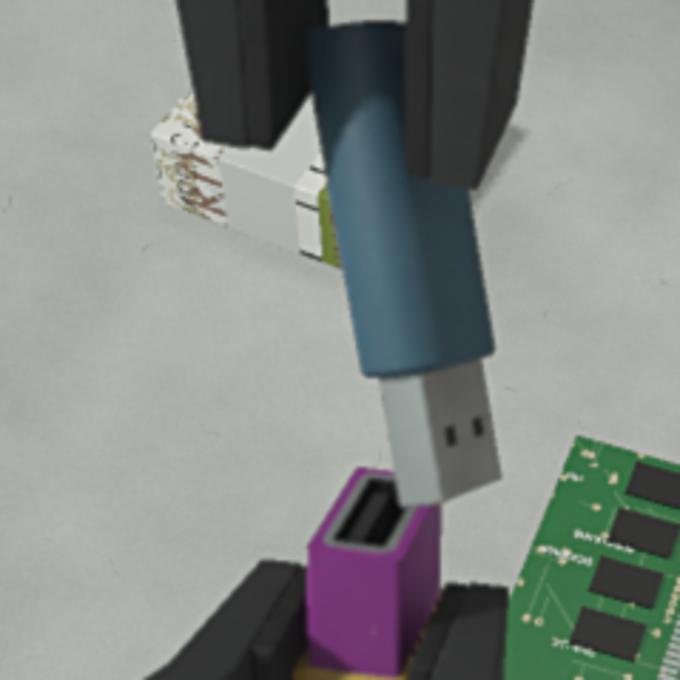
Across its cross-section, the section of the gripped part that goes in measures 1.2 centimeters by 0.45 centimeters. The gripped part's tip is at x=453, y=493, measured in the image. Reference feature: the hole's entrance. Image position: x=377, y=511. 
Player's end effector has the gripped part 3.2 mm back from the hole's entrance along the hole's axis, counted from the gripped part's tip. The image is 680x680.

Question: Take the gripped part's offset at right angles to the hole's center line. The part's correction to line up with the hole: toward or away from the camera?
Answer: Away

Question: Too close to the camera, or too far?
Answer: Too close.

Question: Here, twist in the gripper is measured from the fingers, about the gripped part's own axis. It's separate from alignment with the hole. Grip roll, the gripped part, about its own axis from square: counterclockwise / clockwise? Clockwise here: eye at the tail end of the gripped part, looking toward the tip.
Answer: Clockwise

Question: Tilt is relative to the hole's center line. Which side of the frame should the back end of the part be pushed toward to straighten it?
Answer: Right

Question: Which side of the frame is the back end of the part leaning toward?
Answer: Left
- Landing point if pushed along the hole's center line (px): x=453, y=523

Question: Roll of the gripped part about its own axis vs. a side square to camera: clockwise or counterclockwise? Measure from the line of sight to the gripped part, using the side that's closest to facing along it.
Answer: Clockwise

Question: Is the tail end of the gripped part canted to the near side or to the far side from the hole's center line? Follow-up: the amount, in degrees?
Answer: Far side, 22°

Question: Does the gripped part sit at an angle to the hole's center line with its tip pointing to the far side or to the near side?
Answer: Near side
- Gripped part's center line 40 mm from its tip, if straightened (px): x=463, y=69

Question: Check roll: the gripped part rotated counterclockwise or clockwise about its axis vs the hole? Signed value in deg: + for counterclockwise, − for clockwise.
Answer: -13
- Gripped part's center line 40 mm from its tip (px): x=377, y=58
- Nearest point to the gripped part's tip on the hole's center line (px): x=377, y=482
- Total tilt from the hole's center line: 25°
